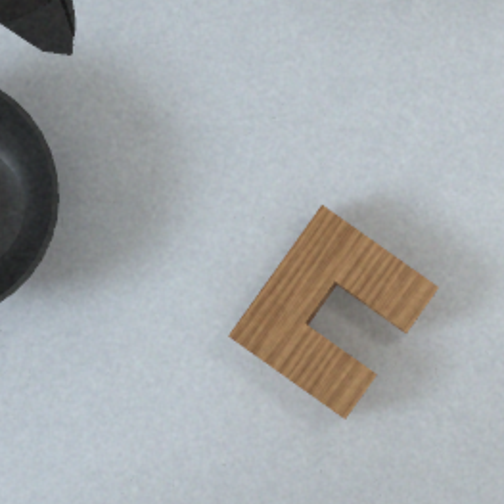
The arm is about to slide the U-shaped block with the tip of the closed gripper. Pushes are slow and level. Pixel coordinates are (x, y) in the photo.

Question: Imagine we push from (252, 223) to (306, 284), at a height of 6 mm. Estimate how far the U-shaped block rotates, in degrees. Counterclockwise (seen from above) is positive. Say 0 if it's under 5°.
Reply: 0
